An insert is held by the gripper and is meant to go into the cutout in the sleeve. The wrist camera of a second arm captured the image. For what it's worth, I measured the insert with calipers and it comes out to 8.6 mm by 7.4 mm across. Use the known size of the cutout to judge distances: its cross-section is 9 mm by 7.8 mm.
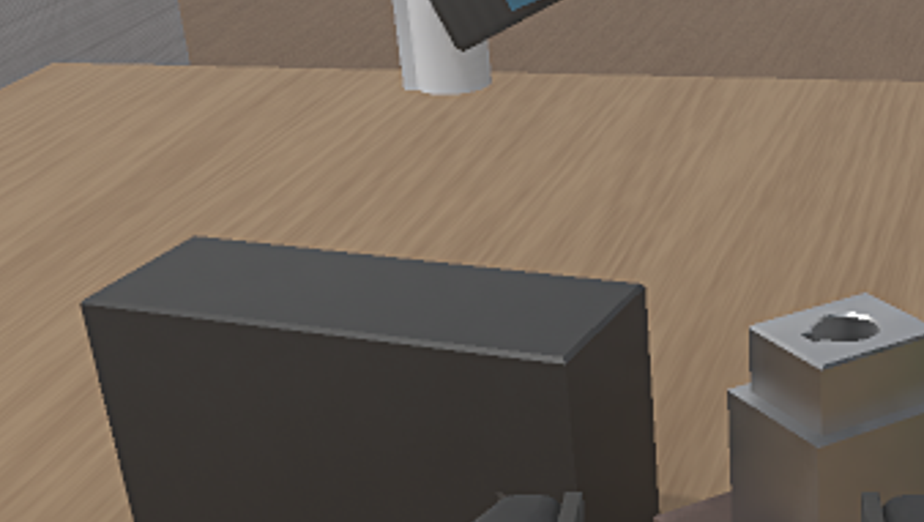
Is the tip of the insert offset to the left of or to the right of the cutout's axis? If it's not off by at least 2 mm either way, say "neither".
Left
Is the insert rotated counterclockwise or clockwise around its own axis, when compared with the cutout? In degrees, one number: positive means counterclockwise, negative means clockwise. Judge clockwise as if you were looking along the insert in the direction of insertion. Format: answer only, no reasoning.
-22
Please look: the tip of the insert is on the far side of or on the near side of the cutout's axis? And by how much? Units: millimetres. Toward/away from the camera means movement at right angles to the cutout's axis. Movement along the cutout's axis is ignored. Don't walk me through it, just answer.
13.1 mm to the near side
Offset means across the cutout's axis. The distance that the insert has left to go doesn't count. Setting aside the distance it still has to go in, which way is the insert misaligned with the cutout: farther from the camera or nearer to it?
Nearer
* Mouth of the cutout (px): x=845, y=327
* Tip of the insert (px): x=454, y=83
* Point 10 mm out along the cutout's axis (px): x=845, y=245
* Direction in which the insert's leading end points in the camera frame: [0.03, 0.86, 0.52]
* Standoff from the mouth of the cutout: 33.5 mm
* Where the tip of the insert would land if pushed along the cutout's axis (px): x=489, y=393
